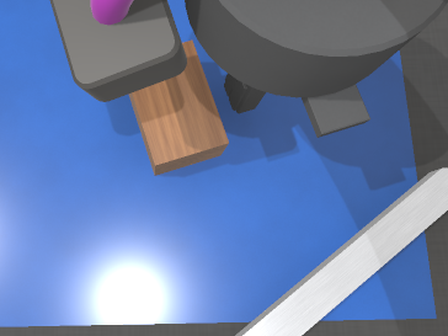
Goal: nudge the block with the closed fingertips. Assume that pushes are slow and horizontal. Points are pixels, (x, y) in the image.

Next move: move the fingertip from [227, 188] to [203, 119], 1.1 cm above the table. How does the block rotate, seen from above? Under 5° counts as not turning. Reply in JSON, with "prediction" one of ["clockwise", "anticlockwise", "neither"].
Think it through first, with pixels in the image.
In the image, it goes mostly up.
The center of mass is at [173, 109].
The push's line passes right of the center of mass.
Pushing up, right of the center of mass, turns it counterclockwise.
Answer: {"prediction": "anticlockwise"}
